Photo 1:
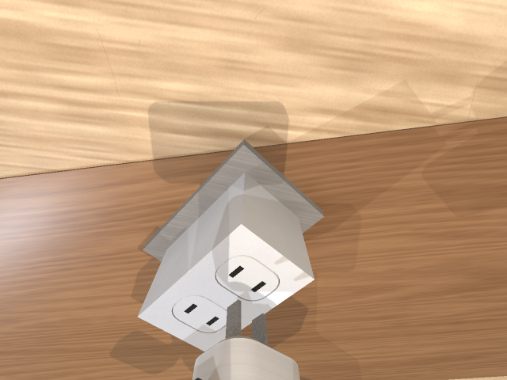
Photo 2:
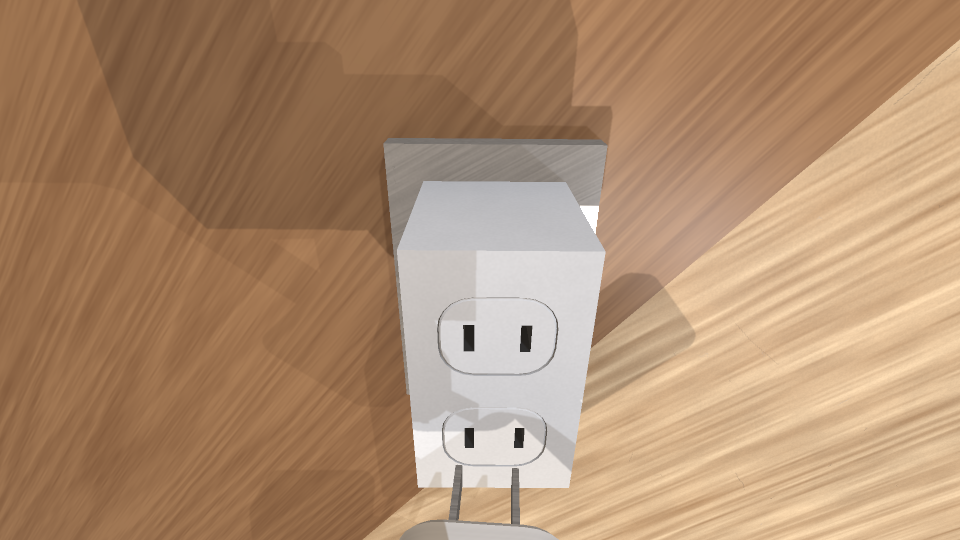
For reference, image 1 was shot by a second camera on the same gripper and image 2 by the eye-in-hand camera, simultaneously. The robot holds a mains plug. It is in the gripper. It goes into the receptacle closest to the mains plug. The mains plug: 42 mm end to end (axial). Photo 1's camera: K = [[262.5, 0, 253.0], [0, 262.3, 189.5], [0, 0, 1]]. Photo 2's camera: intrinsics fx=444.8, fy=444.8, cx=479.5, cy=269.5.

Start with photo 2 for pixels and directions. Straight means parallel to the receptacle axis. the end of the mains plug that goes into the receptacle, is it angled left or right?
right
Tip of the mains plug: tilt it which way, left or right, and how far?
3.4° to the left
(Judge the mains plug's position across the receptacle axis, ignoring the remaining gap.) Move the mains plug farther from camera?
Yes
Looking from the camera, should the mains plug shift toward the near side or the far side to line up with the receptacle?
Far side
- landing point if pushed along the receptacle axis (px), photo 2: [486, 431]
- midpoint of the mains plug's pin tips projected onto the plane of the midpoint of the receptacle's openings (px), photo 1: [247, 284]
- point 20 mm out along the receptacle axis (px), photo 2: [496, 512]
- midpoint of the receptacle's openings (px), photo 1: [247, 279]
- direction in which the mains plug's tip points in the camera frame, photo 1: [-0.03, -0.51, 0.86]
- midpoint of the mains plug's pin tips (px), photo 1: [246, 310]
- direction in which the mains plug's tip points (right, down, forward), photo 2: [0.06, -0.46, 0.89]
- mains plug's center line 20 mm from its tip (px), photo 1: [247, 366]
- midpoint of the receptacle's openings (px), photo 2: [494, 438]
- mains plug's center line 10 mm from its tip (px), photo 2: [484, 516]
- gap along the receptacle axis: 12.5 mm
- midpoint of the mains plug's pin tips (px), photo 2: [487, 474]
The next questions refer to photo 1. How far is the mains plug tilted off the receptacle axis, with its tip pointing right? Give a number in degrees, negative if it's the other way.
-2.0
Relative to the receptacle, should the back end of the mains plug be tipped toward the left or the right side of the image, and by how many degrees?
Toward the left side, 2.0 degrees
